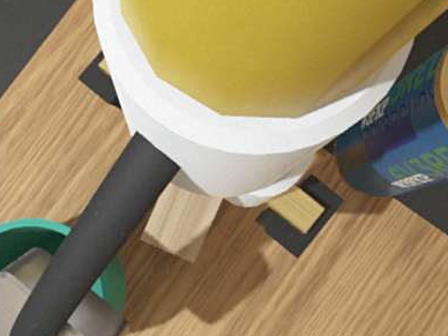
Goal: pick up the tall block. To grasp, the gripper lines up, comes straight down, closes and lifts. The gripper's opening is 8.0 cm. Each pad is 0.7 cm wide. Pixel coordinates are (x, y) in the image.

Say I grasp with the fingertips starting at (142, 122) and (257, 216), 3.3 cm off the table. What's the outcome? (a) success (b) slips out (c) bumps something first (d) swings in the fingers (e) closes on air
a
